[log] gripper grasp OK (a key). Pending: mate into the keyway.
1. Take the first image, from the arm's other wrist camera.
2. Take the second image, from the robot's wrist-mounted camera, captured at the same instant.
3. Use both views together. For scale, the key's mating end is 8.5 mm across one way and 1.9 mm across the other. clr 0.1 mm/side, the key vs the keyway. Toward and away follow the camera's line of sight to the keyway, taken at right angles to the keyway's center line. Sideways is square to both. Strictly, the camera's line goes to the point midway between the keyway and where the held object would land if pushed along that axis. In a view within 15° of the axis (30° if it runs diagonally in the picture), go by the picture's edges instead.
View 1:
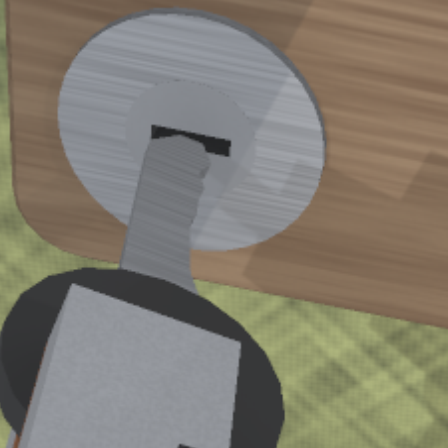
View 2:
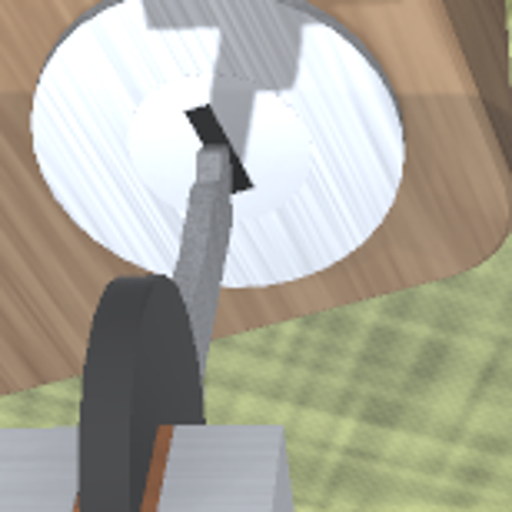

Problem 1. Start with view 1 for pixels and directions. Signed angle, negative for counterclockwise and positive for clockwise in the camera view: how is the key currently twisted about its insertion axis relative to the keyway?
17.2°
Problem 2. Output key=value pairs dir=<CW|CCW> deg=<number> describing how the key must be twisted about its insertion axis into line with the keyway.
dir=CCW deg=17.2
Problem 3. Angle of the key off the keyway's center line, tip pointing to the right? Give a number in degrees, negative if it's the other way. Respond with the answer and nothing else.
-6.8
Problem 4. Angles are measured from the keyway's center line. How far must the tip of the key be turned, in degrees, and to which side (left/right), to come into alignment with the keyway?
6.8 degrees, right
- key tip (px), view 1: (188, 146)
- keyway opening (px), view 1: (190, 140)
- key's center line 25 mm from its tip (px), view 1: (161, 290)
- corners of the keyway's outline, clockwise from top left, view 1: (151, 124), (231, 140), (229, 156), (150, 141)
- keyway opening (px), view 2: (220, 150)
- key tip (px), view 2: (217, 160)
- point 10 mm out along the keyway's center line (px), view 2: (210, 233)
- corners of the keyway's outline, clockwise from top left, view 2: (183, 110), (208, 103), (255, 187), (230, 194)
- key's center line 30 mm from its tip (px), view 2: (167, 402)
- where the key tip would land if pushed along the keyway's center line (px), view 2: (218, 149)
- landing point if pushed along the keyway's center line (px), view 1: (191, 140)
